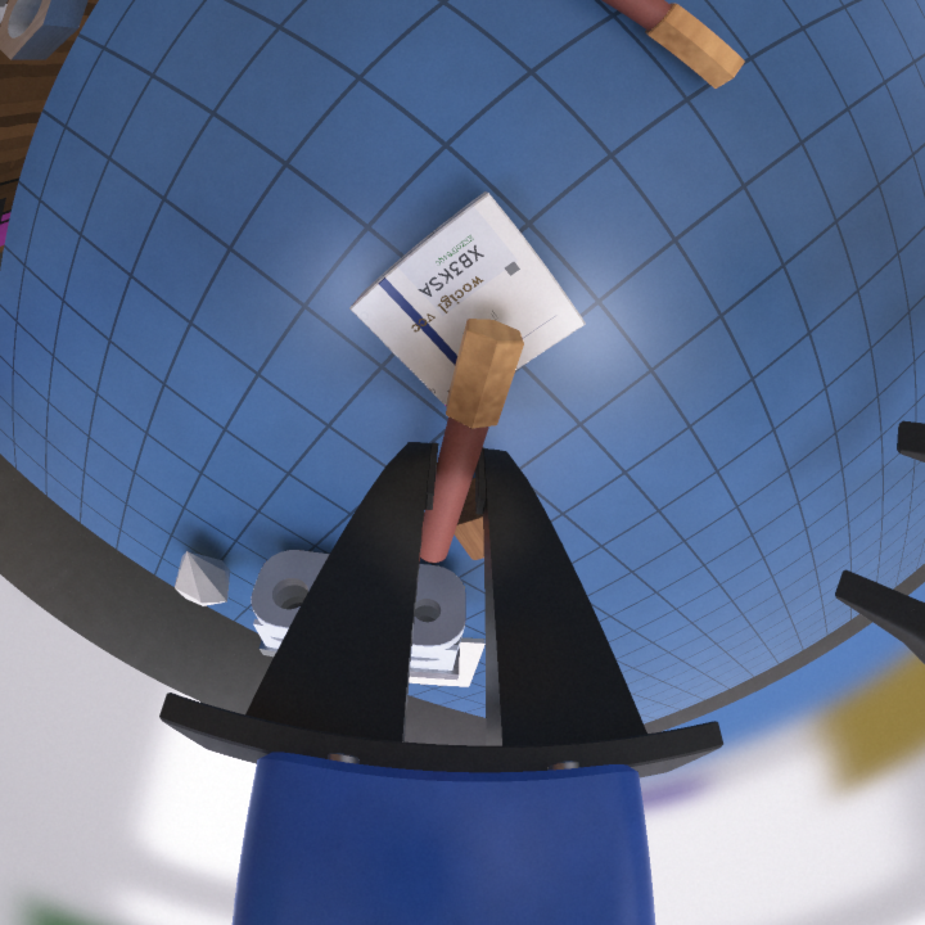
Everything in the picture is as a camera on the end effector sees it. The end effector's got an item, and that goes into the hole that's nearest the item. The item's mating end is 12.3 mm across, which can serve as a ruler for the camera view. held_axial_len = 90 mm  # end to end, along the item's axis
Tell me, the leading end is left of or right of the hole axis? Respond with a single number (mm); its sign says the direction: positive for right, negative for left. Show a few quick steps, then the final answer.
Leading end at [431, 551], hole at [427, 610]
Gap along the axis ≈ 45.2 mm
Pushed straight in, it lands at [426, 610]
Its miss has a component of 0.7 px left
Scale that way ≈ 2.13 px/mm
Offset = 0.7 / 2.13 = 0.3 mm
Answer: -0.3
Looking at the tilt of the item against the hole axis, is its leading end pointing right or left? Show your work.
Leading end at [431, 551]
50 mm back along its center line: [460, 450]
If it were straight, that would be at [441, 447]
The difference has a component of 18.9 px right
At about 3.25 px/mm, that's 18.9 / 3.25 = 5.8 mm
Its back end leans asin(5.8 / 50) = 7° that way, so its leading end points left
Answer: Left
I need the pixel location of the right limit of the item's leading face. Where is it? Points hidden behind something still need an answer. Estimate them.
[445, 553]
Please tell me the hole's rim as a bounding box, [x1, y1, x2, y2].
[412, 598, 440, 622]
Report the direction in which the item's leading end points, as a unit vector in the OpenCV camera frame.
[-0.23, 0.76, 0.61]
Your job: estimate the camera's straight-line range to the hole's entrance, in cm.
20.0 cm
